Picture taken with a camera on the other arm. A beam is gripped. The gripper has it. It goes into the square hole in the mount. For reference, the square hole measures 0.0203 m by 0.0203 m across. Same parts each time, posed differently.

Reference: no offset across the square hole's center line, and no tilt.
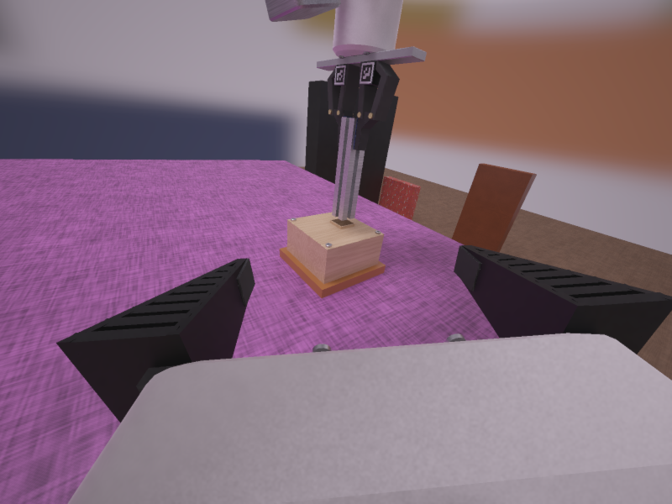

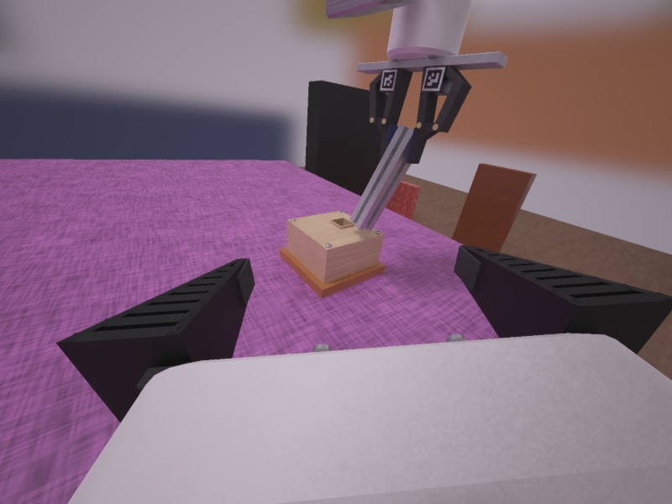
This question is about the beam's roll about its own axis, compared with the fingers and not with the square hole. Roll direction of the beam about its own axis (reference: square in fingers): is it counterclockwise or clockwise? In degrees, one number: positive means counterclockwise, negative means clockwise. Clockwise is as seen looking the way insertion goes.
-8
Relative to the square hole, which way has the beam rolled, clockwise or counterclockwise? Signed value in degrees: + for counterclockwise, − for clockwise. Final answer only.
-6
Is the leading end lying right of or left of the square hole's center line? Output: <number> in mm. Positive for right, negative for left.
21
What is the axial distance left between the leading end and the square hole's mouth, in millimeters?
8

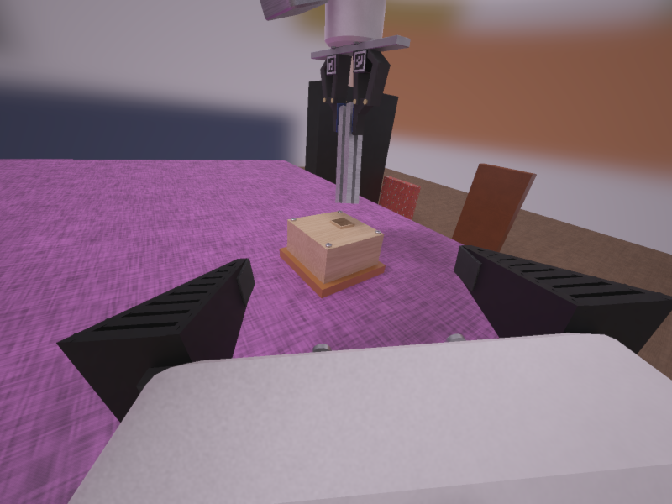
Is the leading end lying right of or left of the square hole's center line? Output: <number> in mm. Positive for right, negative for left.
2
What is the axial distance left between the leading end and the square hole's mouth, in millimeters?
23

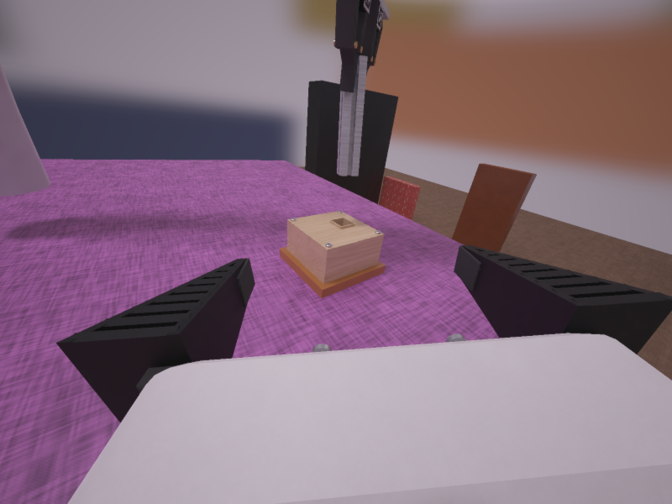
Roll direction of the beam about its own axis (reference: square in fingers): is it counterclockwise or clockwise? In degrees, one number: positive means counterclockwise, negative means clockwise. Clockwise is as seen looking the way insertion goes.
32
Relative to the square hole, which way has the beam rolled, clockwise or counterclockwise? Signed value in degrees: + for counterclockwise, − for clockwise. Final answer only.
-27
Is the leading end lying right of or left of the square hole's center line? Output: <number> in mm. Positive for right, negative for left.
-1
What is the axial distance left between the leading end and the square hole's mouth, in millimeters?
57

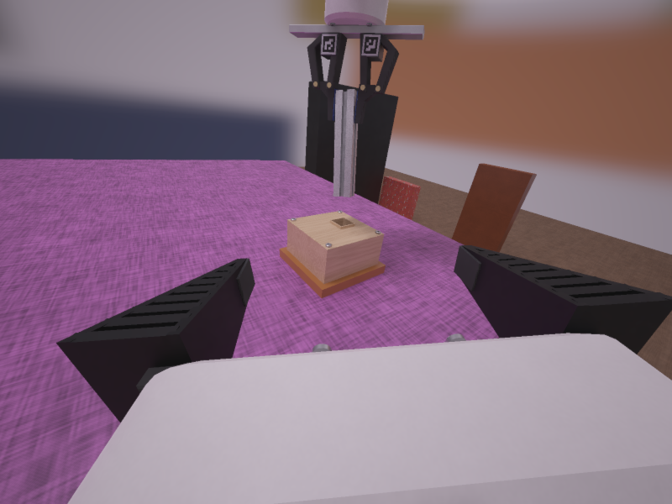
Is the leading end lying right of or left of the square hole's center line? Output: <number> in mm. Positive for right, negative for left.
-2
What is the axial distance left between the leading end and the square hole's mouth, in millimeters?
32
